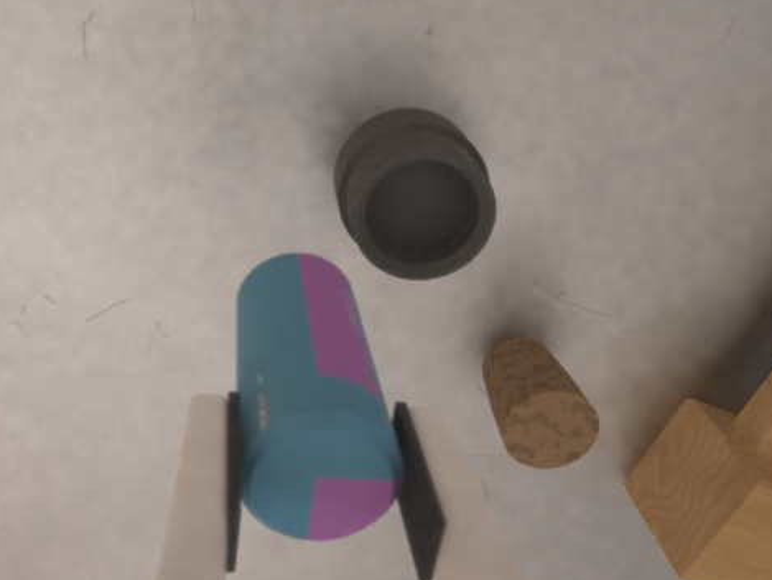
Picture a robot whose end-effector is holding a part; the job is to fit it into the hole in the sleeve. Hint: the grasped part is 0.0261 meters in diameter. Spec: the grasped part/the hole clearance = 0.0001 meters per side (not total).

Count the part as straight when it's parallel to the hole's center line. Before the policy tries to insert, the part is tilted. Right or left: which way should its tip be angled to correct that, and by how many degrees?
Right, 2 degrees

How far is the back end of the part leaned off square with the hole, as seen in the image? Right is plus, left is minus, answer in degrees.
2°

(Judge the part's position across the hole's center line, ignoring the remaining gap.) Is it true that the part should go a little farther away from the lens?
No

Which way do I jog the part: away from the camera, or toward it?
toward

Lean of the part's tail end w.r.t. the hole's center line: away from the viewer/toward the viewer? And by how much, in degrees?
away, 2°

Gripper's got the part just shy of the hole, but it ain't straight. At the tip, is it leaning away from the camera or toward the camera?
Toward

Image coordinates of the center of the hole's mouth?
(423, 217)

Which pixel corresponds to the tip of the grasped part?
(294, 301)

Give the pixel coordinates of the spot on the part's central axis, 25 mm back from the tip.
(303, 366)

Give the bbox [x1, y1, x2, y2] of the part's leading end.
[245, 256, 343, 343]

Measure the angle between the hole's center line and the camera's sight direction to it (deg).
25°

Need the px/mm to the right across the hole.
4.4

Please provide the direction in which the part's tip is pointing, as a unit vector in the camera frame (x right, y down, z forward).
[-0.01, -0.40, 0.92]

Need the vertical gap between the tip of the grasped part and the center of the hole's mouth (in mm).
14 mm

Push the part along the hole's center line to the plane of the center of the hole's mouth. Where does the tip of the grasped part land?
(292, 273)

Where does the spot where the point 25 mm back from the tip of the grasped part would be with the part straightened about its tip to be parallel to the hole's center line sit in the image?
(298, 364)

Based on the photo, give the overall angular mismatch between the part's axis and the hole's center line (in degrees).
3°
